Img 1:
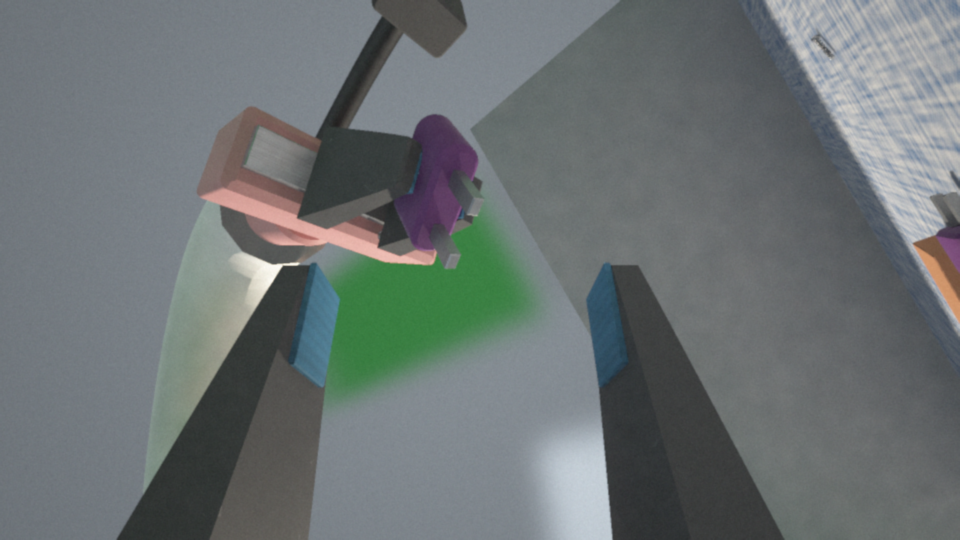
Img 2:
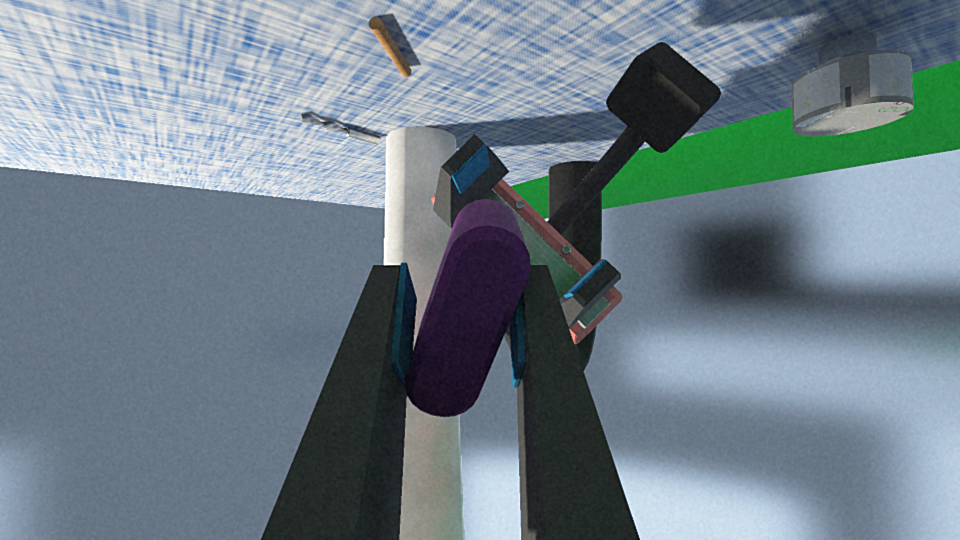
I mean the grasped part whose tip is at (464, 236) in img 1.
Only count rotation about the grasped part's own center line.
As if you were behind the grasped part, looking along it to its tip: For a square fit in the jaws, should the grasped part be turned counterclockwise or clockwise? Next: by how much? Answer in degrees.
Counterclockwise, 19°
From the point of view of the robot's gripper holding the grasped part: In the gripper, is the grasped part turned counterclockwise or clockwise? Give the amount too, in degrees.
Clockwise, 19°
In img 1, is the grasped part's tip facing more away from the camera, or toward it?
Toward
